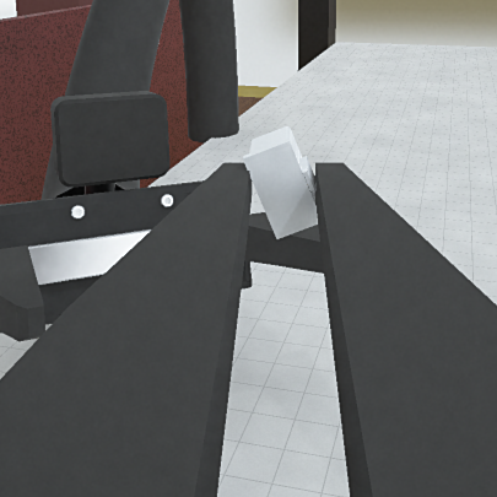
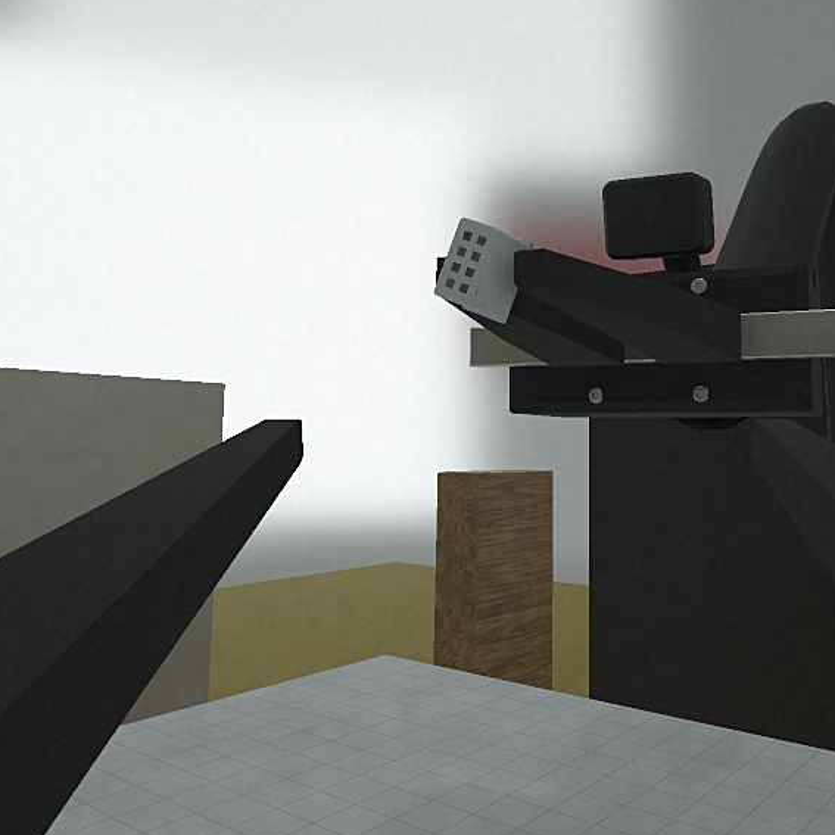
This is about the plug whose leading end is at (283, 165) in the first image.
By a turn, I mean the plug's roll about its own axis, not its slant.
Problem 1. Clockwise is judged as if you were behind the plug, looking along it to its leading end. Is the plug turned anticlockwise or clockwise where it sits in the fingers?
anticlockwise
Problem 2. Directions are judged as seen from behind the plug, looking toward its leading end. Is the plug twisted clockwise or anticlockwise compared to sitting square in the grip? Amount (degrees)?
anticlockwise, 21.7 degrees
